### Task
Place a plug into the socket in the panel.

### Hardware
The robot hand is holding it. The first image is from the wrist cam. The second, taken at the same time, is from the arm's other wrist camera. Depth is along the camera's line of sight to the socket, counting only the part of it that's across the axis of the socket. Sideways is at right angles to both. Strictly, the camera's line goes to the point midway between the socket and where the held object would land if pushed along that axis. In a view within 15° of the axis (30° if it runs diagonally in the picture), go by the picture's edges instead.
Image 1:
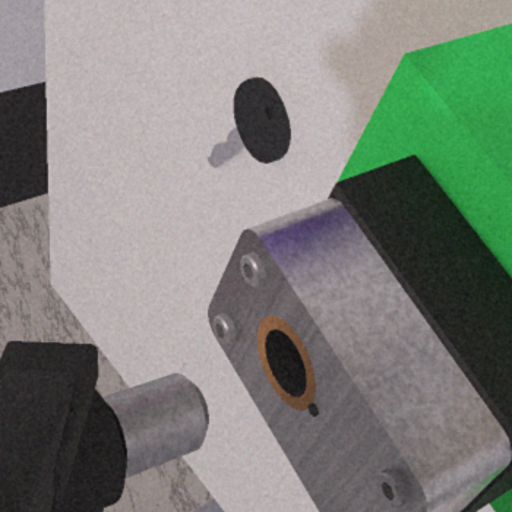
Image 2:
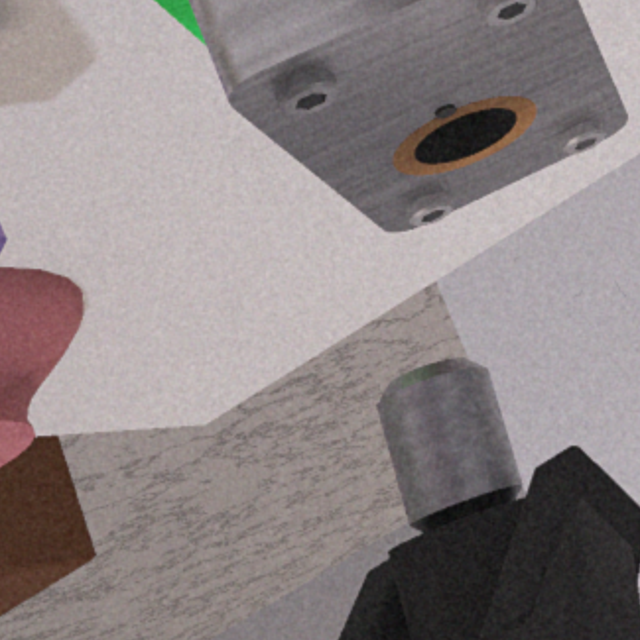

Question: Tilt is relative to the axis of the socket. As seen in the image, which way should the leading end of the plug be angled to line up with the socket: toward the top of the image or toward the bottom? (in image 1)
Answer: top

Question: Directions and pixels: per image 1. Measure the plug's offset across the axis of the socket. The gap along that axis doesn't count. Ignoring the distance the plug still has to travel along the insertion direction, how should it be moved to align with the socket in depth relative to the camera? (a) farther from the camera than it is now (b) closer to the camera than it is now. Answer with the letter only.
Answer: a

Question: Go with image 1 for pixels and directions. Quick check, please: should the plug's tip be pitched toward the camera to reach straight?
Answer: Yes
